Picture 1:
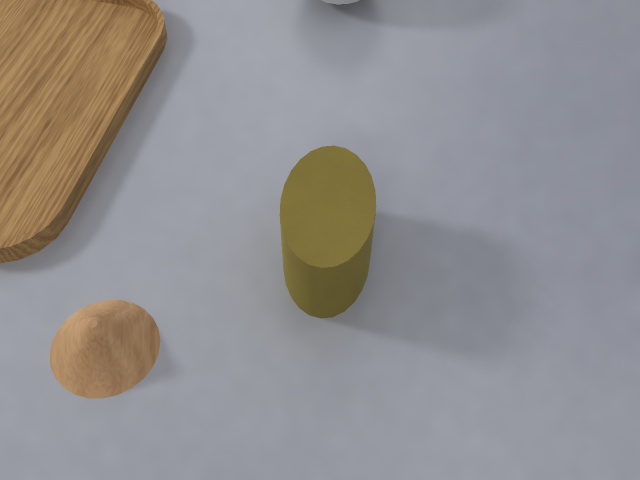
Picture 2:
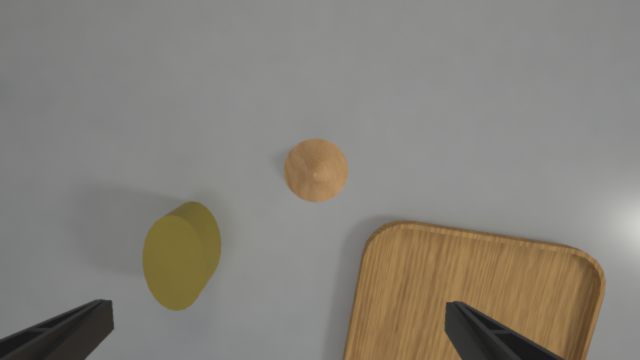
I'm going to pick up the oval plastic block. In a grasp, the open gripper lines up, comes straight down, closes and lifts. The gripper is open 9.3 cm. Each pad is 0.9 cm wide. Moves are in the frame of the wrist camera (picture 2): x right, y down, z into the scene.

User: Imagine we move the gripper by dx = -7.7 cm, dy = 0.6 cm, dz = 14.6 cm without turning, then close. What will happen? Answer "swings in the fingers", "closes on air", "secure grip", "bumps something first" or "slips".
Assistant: secure grip

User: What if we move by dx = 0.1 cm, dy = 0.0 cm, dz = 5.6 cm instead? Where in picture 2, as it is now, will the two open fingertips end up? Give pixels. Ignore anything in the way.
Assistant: (185, 268) and (405, 270)

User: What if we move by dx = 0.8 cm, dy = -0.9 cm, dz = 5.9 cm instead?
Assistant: (204, 245) and (419, 247)

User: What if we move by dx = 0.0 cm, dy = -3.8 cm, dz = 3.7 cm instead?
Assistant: (165, 177) and (413, 180)
